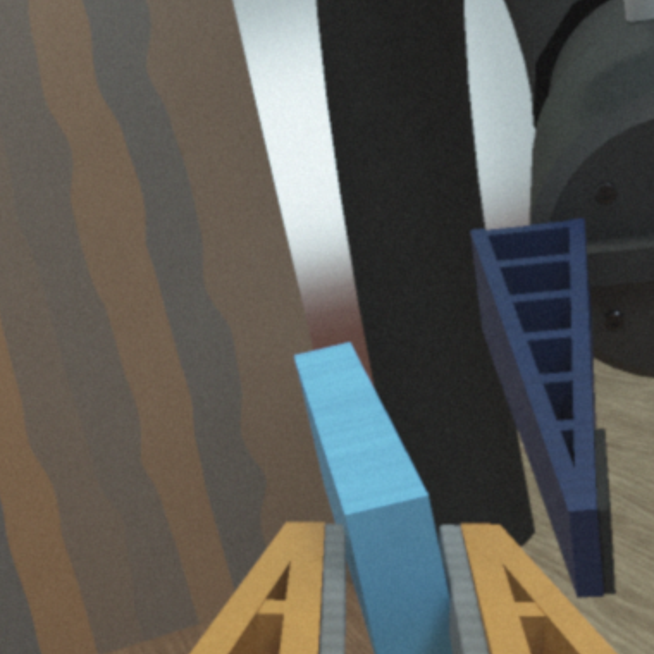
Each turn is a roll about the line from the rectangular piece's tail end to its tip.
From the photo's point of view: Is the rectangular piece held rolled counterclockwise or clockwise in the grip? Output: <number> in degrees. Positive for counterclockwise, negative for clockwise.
13

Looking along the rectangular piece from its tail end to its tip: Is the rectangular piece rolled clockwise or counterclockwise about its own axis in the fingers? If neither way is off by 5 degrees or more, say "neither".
counterclockwise

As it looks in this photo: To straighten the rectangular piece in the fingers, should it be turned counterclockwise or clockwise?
clockwise

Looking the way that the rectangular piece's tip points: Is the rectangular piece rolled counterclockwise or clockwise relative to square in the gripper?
counterclockwise

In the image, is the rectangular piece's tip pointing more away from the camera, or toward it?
away
